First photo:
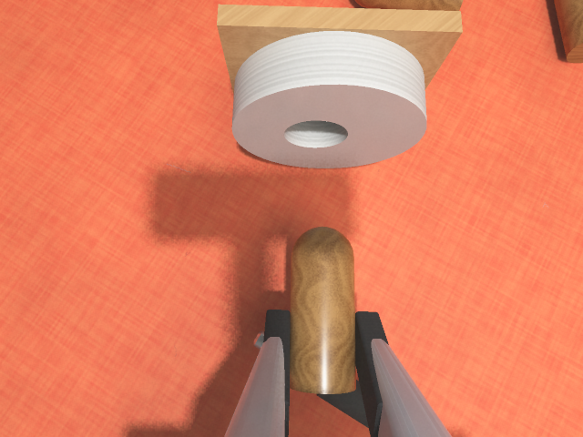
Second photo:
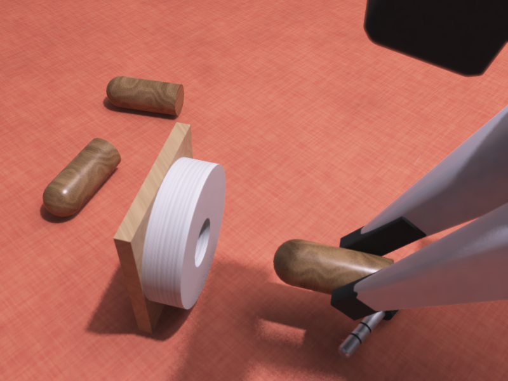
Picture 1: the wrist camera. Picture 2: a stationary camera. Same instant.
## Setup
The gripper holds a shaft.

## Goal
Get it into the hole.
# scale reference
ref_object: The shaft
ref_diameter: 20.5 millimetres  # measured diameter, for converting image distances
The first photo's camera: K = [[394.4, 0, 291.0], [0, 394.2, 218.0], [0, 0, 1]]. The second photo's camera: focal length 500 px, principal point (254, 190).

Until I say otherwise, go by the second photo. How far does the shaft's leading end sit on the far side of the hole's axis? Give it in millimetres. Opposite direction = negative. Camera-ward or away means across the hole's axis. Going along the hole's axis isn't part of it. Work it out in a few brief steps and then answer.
The second photo: tip at (274, 257), hole at (202, 242)
The first photo: tip at (322, 227), hole at (315, 135)
Let g be the gap along the axis, d the offset away from the second photo's camera, and s the offset downward in the second photo
s ≈ -0.5 mm
In the second photo it looks 31.5 mm out along the axis: 0.98 g + 0.21 d = 31.5
In the first photo it looks 2.5 mm across the axis (right is positive): 0.51 d - 0.86 s = 2.5
Solving: g = 31.3 mm, d = 4.1 mm
Answer: 4.1
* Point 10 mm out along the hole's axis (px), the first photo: (315, 163)
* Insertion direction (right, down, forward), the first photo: [0.02, -0.98, 0.22]
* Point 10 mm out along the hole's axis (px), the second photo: (225, 247)
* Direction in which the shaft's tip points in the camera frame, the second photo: [-0.97, -0.20, 0.13]
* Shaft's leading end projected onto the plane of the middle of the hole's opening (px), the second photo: (204, 241)
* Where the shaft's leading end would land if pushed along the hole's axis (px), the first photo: (322, 139)
